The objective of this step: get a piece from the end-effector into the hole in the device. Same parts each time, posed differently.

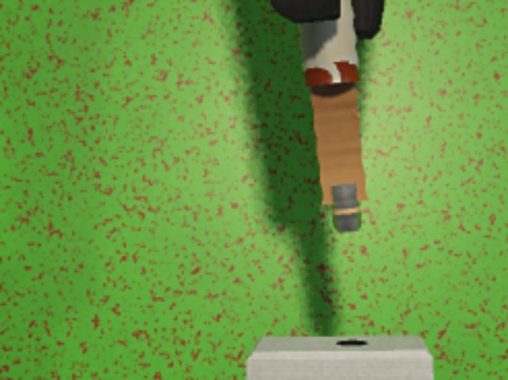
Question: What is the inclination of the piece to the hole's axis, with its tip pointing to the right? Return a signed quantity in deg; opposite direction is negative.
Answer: 5.5

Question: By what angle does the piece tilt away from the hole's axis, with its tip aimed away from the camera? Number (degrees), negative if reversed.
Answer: 5.3

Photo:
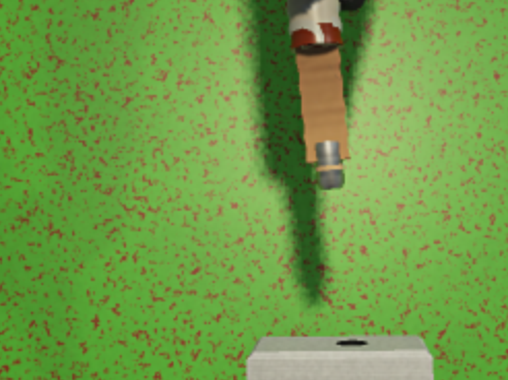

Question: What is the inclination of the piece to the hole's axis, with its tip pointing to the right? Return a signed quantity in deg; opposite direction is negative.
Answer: 5.4

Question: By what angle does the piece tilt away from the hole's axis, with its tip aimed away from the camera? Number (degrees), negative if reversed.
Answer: -2.0

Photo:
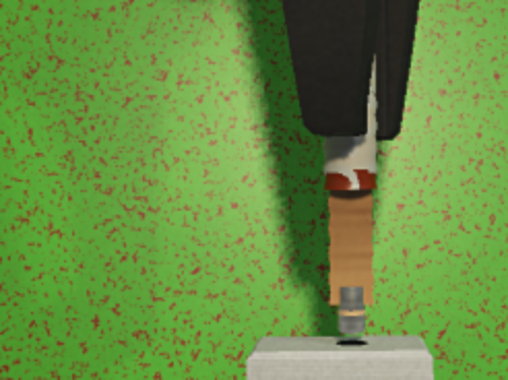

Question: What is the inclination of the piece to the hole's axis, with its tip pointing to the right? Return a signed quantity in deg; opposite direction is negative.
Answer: 0.0

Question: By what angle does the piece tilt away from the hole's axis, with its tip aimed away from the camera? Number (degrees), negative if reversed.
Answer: 0.0

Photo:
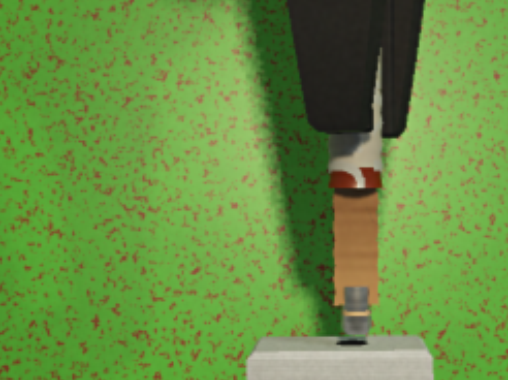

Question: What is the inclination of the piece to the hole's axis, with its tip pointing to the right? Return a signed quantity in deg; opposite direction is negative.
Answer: 0.0

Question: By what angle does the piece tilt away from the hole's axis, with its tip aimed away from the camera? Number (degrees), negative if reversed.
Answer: 0.0
